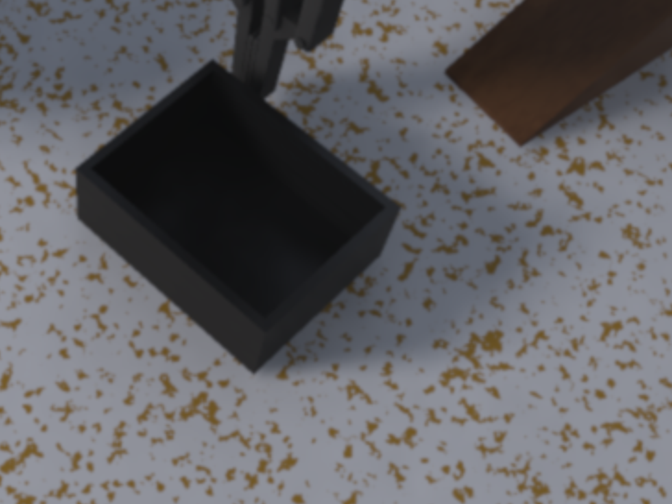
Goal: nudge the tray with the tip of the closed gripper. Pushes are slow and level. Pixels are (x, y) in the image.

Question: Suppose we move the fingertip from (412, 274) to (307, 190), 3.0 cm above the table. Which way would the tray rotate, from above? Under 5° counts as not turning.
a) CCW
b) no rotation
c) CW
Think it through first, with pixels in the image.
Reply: In the image, it goes mostly left.
The center of mass is at (231, 219). Projected to the push's height, it's at (236, 194).
The push's line passes above the center of mass.
Pushing left, above the center of mass, turns it counterclockwise.
Answer: a
